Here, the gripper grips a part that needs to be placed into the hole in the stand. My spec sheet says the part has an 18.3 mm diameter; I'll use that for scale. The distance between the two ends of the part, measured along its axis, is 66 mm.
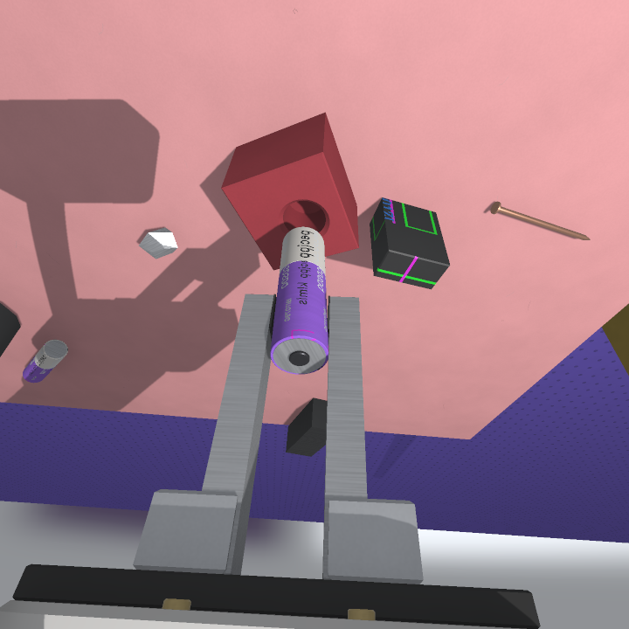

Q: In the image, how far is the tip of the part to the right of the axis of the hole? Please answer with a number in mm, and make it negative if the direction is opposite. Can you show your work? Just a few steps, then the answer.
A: Leading end at (303, 245), hole at (304, 222)
Gap along the axis ≈ 13.6 mm
Pushed straight in, it lands at (305, 225)
Its miss has a component of 1.7 px to the right
Scale that way ≈ 2.17 px/mm
Offset = 1.7 / 2.17 = 0.8 mm
Final answer: +0.8
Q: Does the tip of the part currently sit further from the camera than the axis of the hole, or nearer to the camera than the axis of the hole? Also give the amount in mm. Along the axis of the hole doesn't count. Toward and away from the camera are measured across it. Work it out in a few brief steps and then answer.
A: Leading end at (303, 245), hole at (304, 222)
Gap along the axis ≈ 13.6 mm
Pushed straight in, it lands at (305, 225)
Its miss has a component of 3.7 px further from the camera
Scale that way ≈ 1.79 px/mm
Offset = 3.7 / 1.79 = 2.1 mm
Final answer: further, 2.1 mm
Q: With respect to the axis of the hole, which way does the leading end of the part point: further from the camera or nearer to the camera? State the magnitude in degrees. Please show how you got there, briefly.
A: Leading end at (303, 245)
50 mm back along its center line: (300, 323)
If it were straight, that would be at (294, 336)
The difference has a component of 12.4 px nearer to the camera
At about 1.72 px/mm, that's 12.4 / 1.72 = 7.2 mm
Its tail end leans asin(7.2 / 50) = 8° that way, so its leading end points further from the camera
Final answer: further, 8 degrees
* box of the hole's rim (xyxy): [282, 203, 325, 239]
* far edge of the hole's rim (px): (302, 239)
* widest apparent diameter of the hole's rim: 43 px
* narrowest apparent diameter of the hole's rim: 36 px
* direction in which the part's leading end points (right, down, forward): [0.00, -0.69, 0.73]
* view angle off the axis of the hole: 37 degrees
